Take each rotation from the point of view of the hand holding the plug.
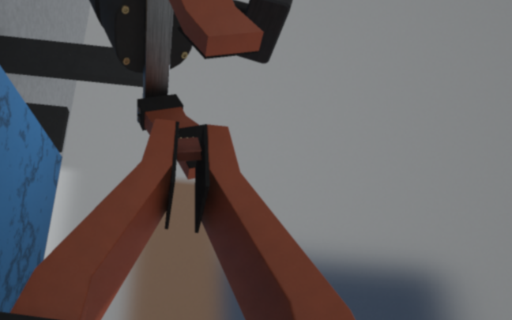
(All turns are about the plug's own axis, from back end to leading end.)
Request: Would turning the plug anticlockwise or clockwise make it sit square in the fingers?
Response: clockwise
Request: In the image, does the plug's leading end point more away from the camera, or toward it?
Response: away
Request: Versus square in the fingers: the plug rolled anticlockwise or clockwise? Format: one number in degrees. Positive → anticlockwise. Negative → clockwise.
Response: 10
